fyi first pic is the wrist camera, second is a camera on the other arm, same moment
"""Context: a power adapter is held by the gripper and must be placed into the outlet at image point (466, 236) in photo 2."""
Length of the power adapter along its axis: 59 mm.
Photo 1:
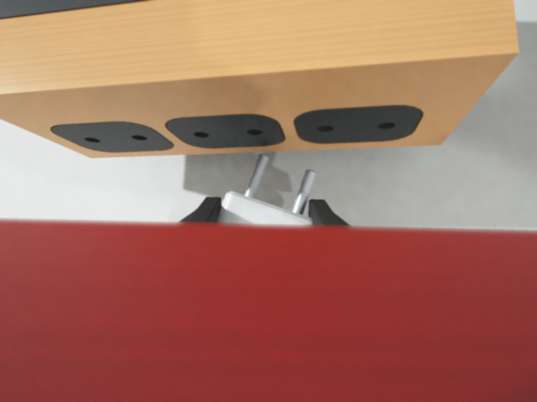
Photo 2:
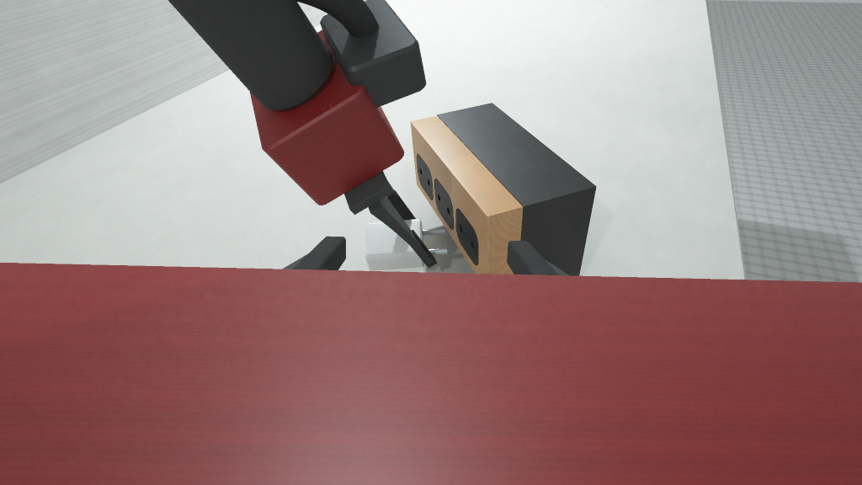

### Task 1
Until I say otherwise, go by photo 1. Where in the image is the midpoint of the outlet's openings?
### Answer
(355, 127)
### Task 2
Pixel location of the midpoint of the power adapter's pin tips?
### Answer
(287, 163)
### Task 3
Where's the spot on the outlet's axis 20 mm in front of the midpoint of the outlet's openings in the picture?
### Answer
(356, 188)
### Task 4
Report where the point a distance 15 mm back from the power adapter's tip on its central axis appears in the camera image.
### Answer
(274, 200)
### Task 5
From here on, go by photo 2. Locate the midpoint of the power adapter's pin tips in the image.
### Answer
(446, 240)
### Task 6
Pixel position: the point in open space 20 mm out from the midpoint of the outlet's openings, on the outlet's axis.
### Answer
(438, 244)
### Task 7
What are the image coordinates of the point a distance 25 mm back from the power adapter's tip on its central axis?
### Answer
(413, 243)
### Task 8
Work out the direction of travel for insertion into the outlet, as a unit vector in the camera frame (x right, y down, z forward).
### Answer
[0.94, -0.26, 0.23]
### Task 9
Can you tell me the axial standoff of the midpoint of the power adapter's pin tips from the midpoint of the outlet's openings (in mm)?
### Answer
5.5
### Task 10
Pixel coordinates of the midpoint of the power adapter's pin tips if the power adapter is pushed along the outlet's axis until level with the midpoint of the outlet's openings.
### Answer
(453, 238)
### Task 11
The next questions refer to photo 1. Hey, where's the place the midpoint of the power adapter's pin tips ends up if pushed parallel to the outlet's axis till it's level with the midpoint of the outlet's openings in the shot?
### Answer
(287, 149)
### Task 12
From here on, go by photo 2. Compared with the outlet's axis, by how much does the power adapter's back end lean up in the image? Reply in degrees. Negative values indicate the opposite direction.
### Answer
11
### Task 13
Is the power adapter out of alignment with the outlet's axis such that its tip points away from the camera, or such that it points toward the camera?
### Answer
Toward
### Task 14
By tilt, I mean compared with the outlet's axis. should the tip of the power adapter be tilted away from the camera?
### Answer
yes
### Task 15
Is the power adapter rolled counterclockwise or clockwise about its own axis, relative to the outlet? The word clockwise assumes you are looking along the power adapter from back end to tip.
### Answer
Clockwise
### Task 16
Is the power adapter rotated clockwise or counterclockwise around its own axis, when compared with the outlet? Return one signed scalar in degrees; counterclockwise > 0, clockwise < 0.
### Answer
-12
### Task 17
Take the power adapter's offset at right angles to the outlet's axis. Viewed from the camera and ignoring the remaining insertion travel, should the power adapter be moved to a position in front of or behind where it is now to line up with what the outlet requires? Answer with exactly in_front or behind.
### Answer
in_front
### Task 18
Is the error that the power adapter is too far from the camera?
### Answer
Yes
